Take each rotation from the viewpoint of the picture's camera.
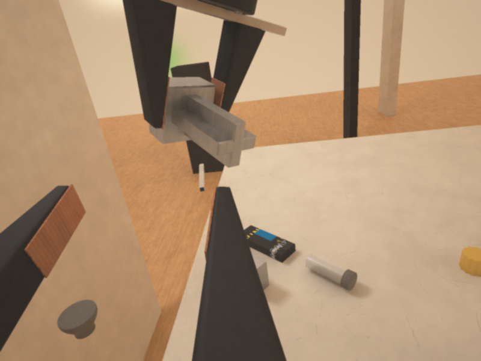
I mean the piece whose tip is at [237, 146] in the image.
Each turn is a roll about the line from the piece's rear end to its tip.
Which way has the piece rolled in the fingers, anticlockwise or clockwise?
Anticlockwise
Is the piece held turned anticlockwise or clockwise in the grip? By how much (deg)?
Anticlockwise, 7°
